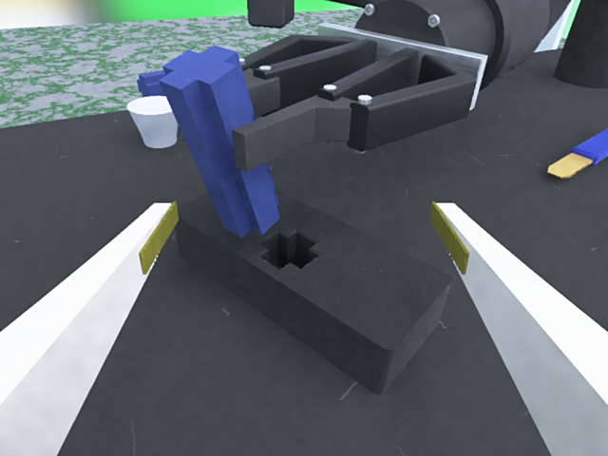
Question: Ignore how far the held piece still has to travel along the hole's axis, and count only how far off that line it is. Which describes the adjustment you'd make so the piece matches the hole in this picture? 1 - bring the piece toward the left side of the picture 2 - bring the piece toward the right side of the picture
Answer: 2
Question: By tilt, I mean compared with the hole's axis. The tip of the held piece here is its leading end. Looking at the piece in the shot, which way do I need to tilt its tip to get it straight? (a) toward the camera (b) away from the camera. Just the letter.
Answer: a
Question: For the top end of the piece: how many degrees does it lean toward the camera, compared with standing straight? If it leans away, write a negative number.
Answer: +13°
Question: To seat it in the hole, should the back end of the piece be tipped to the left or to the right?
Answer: right
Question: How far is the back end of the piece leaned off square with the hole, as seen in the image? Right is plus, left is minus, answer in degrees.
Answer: -12°
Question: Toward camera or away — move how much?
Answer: 3.9 mm toward the camera.
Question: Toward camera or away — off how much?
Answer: 3.9 mm away from the camera.
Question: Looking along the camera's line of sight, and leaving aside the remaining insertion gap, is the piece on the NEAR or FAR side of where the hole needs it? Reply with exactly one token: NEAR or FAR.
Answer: FAR
